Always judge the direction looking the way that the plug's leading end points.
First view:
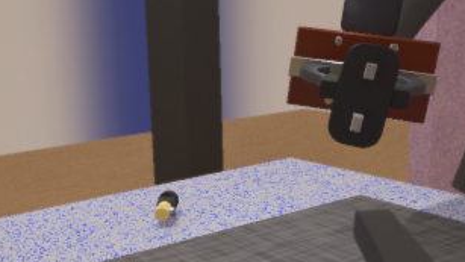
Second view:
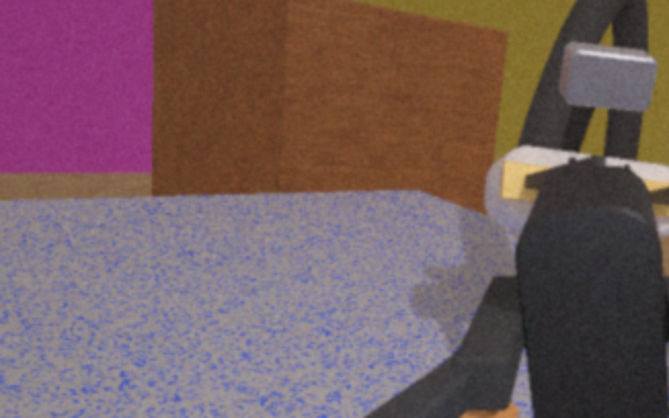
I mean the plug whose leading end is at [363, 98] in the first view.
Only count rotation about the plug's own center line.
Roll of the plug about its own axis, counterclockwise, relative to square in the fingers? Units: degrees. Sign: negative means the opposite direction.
4
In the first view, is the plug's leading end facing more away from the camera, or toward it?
Toward
